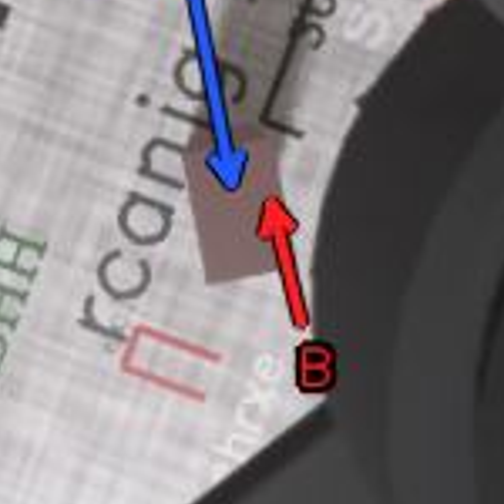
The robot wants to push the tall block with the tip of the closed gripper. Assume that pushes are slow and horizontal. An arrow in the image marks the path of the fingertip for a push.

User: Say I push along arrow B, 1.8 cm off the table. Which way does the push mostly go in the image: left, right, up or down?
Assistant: up

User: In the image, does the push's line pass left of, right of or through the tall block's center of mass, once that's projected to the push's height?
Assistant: Right of it

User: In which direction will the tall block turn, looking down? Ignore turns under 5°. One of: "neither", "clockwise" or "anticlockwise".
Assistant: anticlockwise
